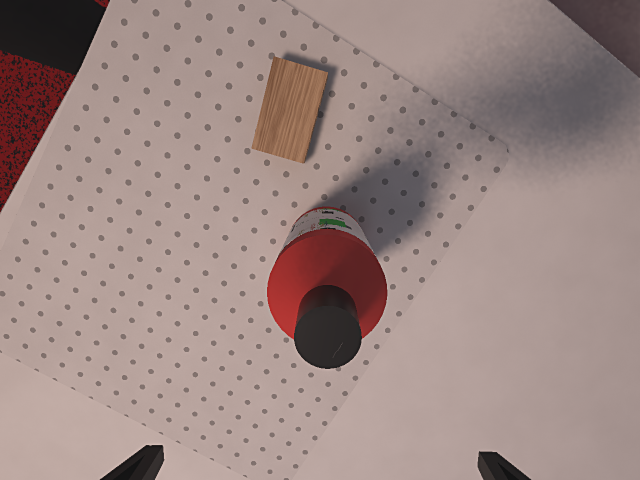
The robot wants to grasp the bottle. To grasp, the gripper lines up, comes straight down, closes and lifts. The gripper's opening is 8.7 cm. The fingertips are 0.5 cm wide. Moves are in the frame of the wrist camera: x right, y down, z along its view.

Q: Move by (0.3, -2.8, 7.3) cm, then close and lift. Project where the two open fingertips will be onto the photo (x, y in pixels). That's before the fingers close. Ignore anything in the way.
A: (232, 307) and (420, 310)

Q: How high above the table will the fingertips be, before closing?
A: 15.8 cm

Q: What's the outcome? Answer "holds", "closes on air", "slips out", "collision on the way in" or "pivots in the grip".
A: holds
